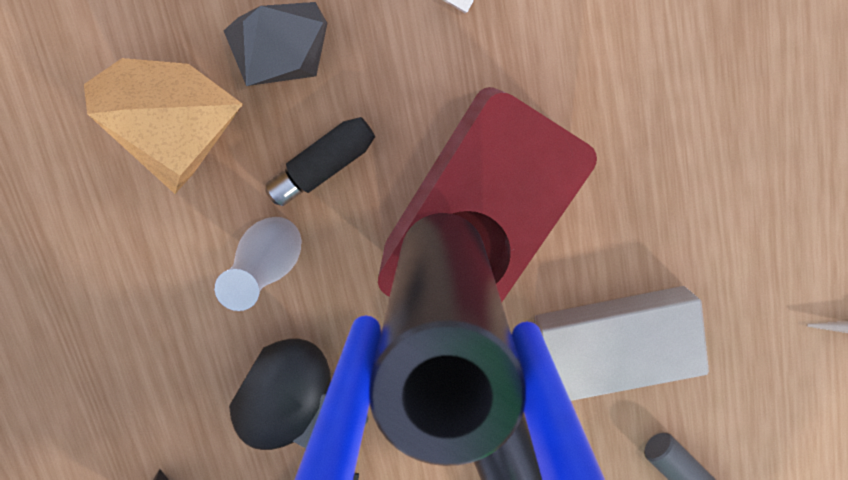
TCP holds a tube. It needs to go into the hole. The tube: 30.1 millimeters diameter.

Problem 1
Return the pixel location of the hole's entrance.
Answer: [466, 254]

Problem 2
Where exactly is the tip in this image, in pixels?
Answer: [442, 254]

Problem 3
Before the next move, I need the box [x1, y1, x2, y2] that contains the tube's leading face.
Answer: [401, 213, 484, 293]

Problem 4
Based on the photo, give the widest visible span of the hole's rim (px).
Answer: 88

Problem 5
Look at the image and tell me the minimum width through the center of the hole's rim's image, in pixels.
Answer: 84

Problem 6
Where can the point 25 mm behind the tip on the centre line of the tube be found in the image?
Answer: [443, 273]

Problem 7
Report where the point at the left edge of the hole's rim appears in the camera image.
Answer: [422, 261]

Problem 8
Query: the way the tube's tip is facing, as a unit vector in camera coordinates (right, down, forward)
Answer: [0.02, -0.22, 0.98]

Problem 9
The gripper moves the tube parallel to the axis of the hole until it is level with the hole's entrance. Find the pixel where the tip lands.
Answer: [442, 247]

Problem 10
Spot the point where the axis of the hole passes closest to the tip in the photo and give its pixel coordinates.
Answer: [467, 260]

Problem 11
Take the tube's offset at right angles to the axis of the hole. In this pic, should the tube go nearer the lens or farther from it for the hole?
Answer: Farther

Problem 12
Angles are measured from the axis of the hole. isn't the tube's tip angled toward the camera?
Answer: no

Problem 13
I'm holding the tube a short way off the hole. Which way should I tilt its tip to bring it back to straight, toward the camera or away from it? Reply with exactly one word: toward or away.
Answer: toward

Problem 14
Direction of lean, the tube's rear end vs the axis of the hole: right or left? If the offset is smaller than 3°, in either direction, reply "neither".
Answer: neither
